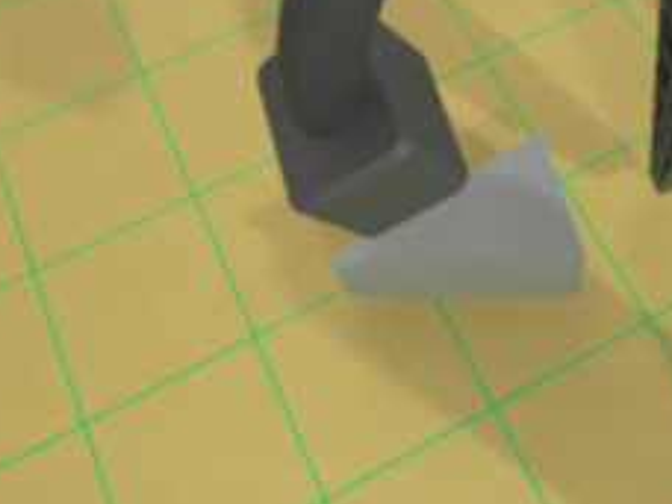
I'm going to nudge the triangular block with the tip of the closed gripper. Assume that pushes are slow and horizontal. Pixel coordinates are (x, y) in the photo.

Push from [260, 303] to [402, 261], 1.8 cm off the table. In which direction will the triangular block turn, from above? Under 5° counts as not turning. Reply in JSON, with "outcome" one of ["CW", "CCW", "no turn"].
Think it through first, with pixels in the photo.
In the photo, it goes mostly right.
The center of mass is at [488, 236].
The push's line passes through the center of mass.
Pushing right, through the center of mass, slides it with almost no turn.
Answer: {"outcome": "no turn"}
